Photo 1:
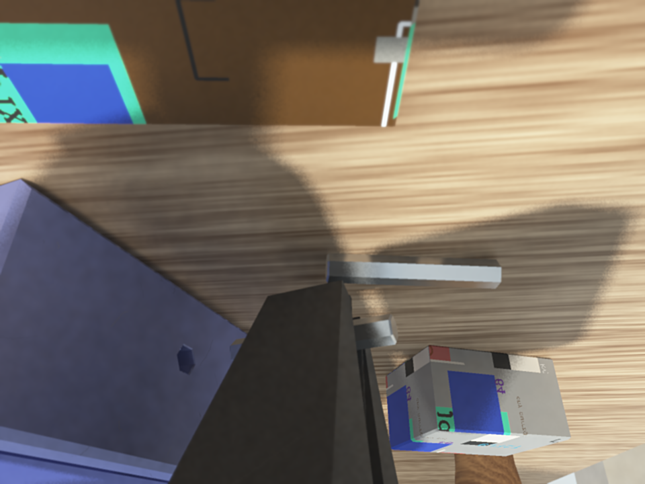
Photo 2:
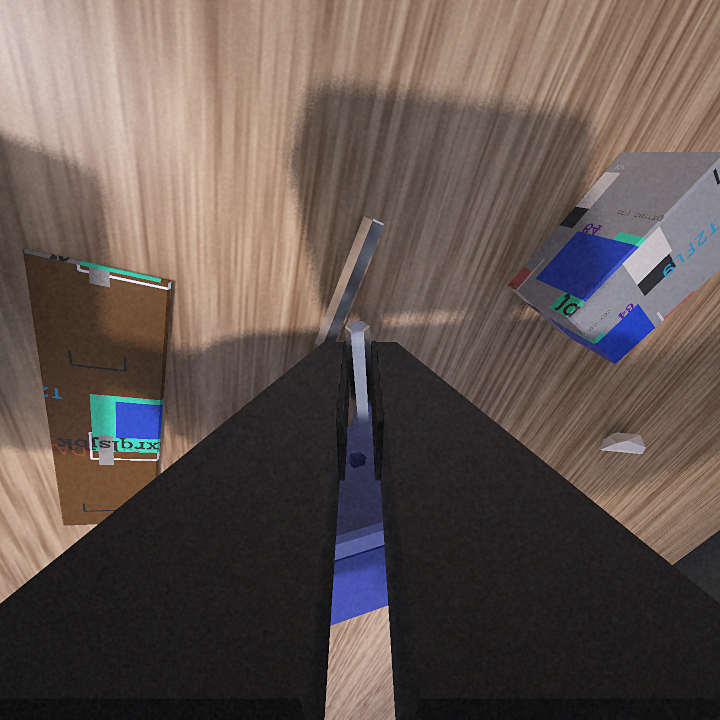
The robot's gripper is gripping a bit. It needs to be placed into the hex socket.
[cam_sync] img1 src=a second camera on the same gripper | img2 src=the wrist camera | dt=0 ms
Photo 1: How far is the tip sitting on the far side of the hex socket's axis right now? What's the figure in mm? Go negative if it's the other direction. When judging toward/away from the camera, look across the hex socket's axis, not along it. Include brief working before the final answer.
Photo 1: tip at (235, 353), hex socket at (186, 359)
Photo 2: tip at (364, 431), hex socket at (356, 459)
Let g be the gap along the axis, d the offset away from photo 1's camera, and s the offset downward in photo 1
s ≈ 0.2 mm
In photo 1 it looks 10.2 mm out along the axis: 0.81 g + 0.58 d = 10.2
In photo 2 it looks 3.1 mm across the axis (right is positive): 0.85 d + 0.53 s = 3.1
Solving: g = 10.1 mm, d = 3.5 mm
So: +3.5
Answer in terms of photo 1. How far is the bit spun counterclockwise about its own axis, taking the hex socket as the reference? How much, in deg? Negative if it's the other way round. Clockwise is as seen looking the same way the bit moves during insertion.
-15
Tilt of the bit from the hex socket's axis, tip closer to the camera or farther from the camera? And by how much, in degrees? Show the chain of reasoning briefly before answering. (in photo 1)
If it were straight, the bit would be seen about 59° from end-on
It's seen about 60° from end-on
Its back end leans 60 - 59 = 1° farther from the camera, so its tip points closer to the camera
So: 1° closer
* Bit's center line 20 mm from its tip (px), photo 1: (321, 340)
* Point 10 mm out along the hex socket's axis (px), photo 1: (226, 353)
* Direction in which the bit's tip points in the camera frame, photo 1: [-0.92, 0.20, 0.33]
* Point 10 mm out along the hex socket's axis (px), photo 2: (354, 436)
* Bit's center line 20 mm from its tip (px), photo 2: (360, 377)
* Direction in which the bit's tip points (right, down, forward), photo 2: [0.06, 0.83, 0.55]
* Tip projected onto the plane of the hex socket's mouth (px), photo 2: (366, 453)
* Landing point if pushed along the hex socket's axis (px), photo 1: (195, 359)
